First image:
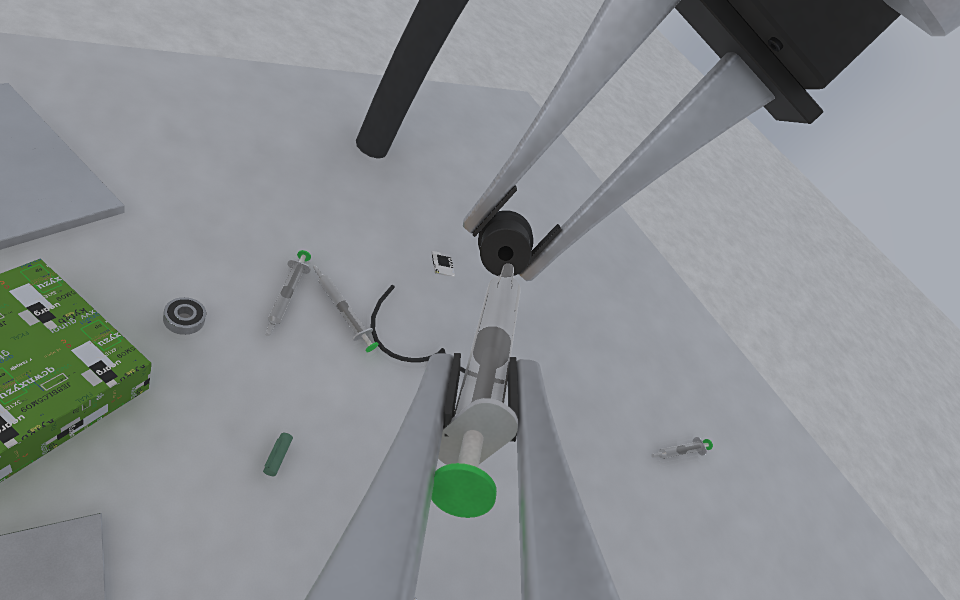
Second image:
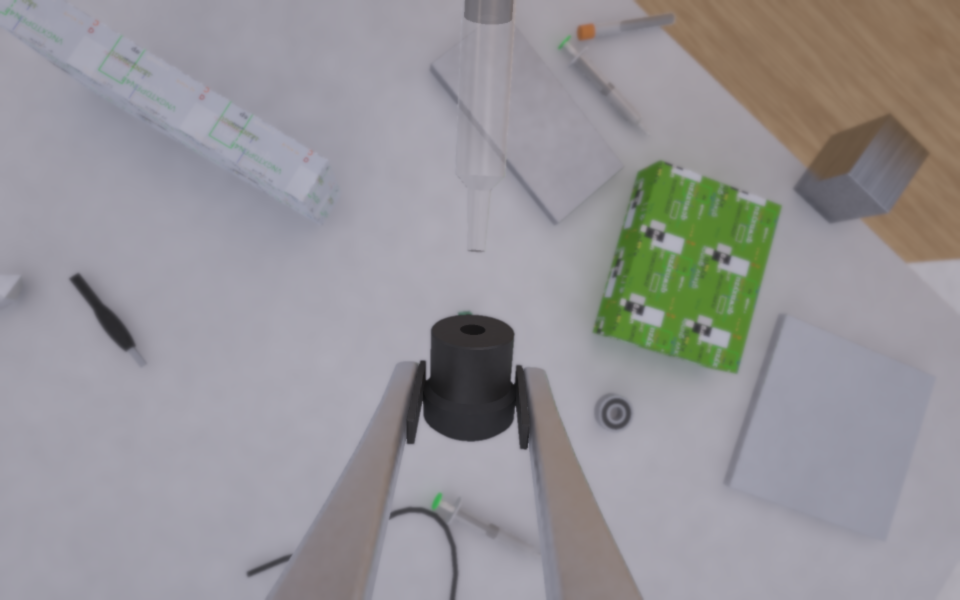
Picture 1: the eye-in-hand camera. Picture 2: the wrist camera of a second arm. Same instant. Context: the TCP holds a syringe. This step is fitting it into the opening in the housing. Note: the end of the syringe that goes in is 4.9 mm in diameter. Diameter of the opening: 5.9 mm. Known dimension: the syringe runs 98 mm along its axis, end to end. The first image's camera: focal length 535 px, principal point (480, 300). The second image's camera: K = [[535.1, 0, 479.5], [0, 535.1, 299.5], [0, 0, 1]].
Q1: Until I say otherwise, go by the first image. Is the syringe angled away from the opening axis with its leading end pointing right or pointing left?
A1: right
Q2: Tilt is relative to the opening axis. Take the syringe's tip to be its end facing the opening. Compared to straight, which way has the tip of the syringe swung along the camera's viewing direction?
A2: Toward the camera
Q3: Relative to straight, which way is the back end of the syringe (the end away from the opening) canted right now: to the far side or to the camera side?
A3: Far side
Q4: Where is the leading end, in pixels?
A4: (508, 268)
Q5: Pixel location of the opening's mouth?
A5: (505, 253)
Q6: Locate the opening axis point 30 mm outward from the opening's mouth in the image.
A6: (505, 282)
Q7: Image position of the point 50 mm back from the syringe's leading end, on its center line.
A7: (491, 349)
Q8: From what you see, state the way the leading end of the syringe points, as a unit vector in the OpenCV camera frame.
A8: [0.13, -0.48, 0.87]
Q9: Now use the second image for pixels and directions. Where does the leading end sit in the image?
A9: (476, 251)
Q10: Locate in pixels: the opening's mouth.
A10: (472, 329)
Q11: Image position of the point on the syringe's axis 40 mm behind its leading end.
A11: (486, 51)
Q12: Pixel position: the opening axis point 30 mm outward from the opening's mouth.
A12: (479, 199)
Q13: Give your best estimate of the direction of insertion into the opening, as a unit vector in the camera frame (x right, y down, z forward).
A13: [-0.05, 0.93, 0.35]
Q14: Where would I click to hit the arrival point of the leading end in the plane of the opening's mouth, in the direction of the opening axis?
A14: (472, 331)
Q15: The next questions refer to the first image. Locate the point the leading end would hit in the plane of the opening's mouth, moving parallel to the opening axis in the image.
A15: (508, 251)
